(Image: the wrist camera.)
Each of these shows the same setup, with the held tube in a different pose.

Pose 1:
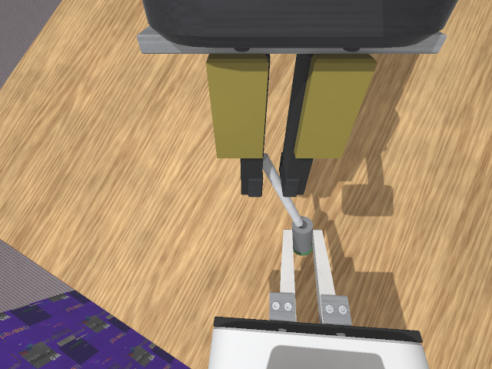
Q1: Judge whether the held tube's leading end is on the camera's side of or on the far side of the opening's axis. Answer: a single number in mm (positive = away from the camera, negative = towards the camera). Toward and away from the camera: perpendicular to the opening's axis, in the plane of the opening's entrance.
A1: +0.7
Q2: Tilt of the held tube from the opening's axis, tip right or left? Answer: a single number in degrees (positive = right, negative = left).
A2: +16
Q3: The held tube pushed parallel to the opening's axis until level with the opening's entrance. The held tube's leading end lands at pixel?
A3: (299, 223)

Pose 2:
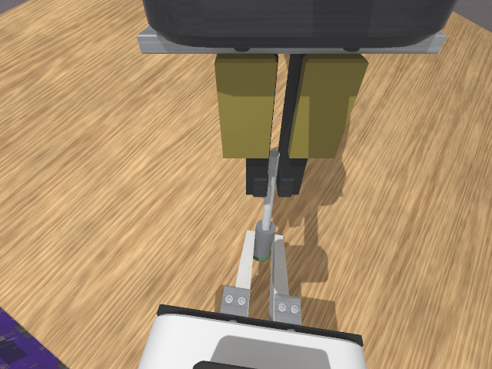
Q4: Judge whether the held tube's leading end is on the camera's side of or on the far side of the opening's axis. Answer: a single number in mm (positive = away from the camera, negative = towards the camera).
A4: -1.5
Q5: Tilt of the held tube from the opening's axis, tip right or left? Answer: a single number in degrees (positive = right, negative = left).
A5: +4
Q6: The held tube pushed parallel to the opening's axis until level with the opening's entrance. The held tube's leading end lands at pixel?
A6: (265, 227)

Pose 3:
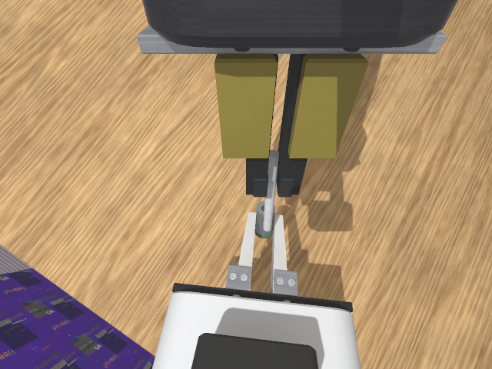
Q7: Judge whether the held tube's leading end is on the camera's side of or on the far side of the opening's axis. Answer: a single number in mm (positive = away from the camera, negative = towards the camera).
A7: -19.7
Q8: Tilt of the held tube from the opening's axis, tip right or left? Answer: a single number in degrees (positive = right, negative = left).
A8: +1
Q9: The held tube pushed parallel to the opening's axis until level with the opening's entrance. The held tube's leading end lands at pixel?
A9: (267, 228)
